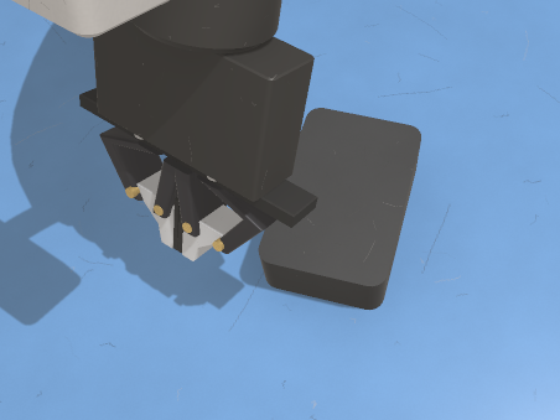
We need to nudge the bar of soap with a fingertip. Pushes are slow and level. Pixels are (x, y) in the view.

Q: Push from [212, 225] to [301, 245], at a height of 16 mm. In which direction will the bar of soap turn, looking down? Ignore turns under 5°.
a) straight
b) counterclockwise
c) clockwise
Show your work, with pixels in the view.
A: In the view, it goes mostly right.
The center of mass is at [344, 205].
The push's line passes below the center of mass.
Pushing right, below the center of mass, turns it counterclockwise.
Answer: b
